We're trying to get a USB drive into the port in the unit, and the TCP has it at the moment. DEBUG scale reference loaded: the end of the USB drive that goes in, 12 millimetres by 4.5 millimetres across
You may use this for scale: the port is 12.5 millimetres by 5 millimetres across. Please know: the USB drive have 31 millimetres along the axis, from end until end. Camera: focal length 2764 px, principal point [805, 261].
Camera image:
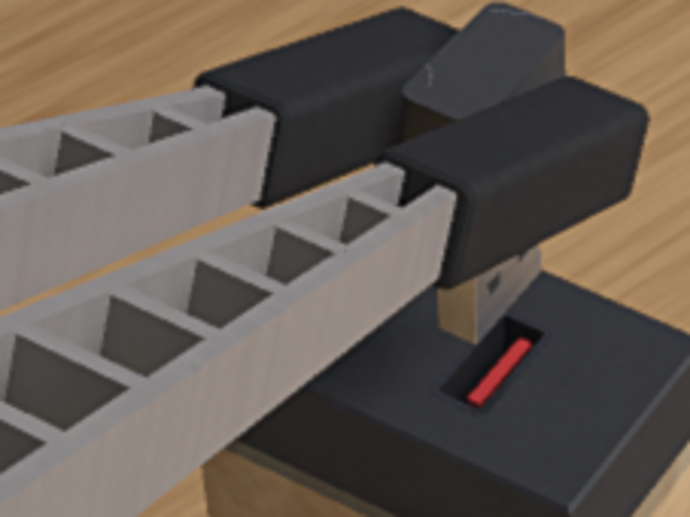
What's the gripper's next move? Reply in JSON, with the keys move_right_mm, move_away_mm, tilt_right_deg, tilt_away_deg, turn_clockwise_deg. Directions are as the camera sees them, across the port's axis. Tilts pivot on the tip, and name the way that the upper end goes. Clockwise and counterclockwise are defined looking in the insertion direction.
{"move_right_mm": 0.1, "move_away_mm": 0.1, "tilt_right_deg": 0, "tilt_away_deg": 0, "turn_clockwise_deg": 0}
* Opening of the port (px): [492, 362]
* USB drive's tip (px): [489, 299]
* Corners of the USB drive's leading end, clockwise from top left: [503, 254], [541, 271], [476, 346], [437, 328]
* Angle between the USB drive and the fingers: 66°
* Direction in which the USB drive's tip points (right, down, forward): [-0.07, 0.71, 0.70]
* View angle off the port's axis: 43°
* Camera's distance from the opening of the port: 28.1 cm
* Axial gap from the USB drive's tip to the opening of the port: 9.1 mm
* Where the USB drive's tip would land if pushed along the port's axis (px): [491, 362]
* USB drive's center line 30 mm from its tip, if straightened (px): [484, 68]
